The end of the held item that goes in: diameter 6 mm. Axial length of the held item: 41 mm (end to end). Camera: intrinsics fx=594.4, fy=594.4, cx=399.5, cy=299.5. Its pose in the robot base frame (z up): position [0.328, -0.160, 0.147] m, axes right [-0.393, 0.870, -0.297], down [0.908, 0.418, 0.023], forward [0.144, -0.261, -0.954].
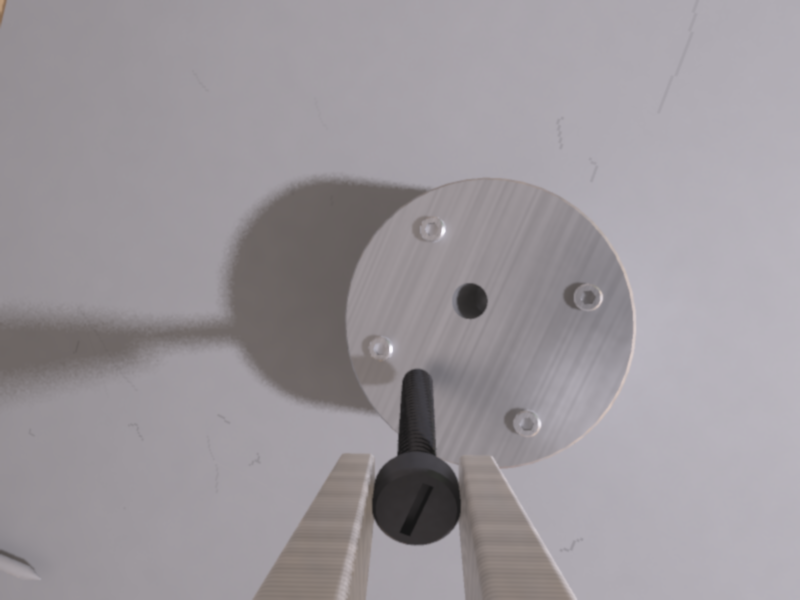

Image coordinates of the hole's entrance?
(469, 301)
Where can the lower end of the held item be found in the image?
(417, 382)
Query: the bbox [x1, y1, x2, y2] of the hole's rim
[451, 282, 487, 319]
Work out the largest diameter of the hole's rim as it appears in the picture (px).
36
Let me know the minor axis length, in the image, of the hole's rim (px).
36
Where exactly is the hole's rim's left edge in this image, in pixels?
(451, 300)
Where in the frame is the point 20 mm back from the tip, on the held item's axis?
(416, 432)
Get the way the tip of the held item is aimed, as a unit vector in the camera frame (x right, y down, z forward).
[0.03, -0.26, 0.96]
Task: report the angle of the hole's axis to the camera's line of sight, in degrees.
10.7
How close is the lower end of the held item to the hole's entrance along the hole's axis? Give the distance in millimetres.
Hard to tell from nearly end-on: probably 4 to 17 mm. A side view would help.
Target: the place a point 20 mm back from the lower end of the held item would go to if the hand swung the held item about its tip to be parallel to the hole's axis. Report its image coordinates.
(383, 401)
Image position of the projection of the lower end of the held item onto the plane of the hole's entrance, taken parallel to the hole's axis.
(426, 377)
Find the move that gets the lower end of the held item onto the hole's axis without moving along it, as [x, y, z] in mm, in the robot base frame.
[-17.7, 1.7, 0.0]
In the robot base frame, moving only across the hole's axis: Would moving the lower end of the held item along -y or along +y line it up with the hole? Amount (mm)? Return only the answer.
1.7 mm +y
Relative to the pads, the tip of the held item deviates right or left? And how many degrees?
0.0 degrees
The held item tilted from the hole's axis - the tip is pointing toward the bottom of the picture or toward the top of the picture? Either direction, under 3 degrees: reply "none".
Up
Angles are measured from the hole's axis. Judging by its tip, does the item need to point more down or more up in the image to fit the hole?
down
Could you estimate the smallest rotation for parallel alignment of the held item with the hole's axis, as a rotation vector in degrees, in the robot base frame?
[20, -7, 0]
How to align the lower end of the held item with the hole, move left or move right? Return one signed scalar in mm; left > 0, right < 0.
-8.8
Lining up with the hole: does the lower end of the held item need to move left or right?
Right
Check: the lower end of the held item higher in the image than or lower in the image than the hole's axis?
Lower
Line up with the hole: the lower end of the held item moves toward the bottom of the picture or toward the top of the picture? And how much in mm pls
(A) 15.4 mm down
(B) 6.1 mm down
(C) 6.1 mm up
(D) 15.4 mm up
D
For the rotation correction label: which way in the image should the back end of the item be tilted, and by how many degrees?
Left, 15.0°
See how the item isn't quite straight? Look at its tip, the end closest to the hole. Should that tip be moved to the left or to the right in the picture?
Right
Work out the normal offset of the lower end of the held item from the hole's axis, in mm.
17.8
